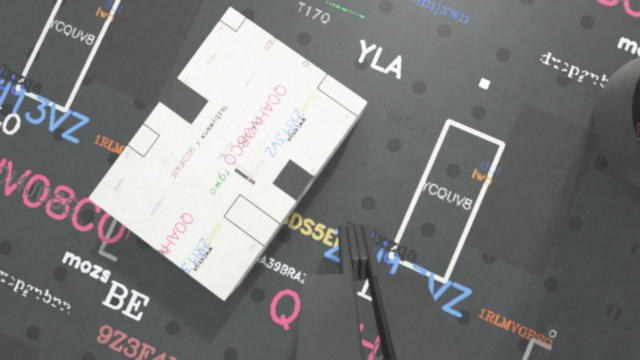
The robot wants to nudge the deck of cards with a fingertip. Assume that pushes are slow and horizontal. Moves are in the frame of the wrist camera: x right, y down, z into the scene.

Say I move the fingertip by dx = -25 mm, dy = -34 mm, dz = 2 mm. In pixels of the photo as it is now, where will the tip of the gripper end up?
(290, 148)

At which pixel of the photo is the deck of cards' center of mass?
(235, 153)

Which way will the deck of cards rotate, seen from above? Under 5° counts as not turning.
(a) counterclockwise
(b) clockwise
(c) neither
a

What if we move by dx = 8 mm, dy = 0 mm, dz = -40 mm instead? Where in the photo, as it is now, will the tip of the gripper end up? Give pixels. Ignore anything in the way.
(402, 263)

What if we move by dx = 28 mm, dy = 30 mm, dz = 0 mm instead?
(423, 309)
